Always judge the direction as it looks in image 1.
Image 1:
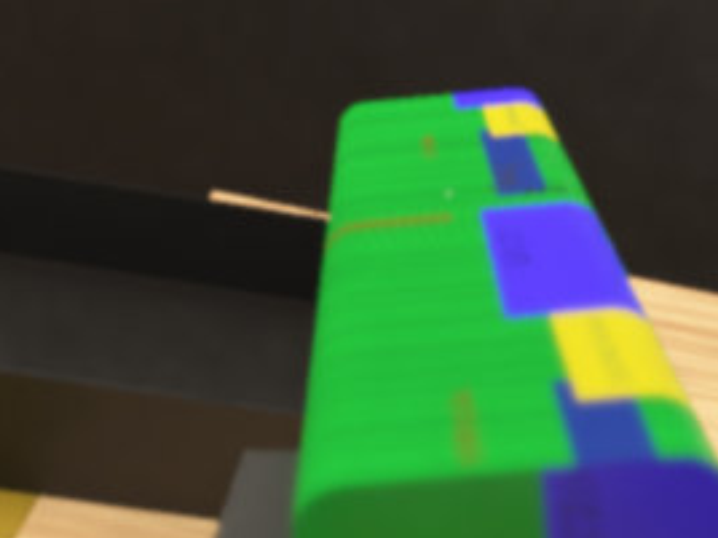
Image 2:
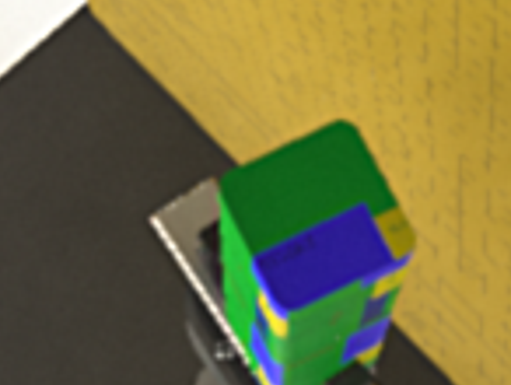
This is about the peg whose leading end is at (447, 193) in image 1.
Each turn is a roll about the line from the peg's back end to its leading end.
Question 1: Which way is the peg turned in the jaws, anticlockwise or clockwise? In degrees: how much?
Anticlockwise, 7°
